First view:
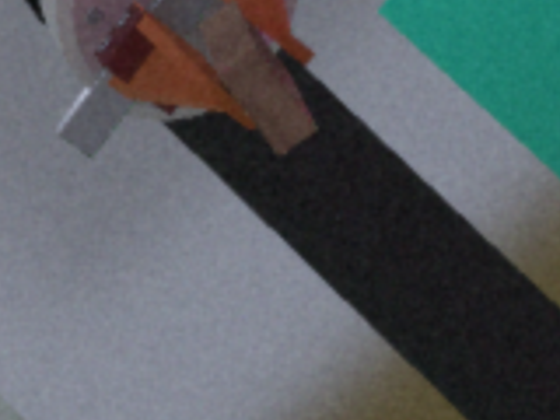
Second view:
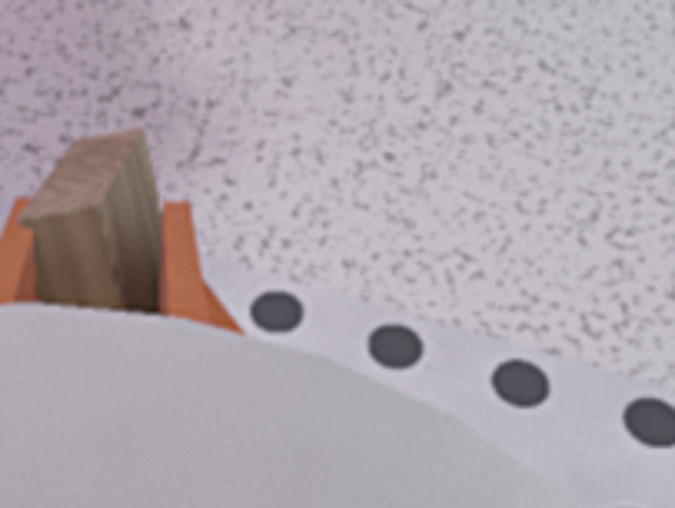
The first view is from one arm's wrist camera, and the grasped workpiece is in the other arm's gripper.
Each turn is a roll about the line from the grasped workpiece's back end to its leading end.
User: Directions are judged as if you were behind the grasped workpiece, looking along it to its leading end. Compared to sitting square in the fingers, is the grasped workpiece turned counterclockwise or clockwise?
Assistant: counterclockwise
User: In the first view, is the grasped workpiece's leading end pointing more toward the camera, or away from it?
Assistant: toward
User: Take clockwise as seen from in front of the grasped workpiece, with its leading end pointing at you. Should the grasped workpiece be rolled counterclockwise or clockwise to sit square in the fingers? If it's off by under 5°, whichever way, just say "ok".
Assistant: counterclockwise
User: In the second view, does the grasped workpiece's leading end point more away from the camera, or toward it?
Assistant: away
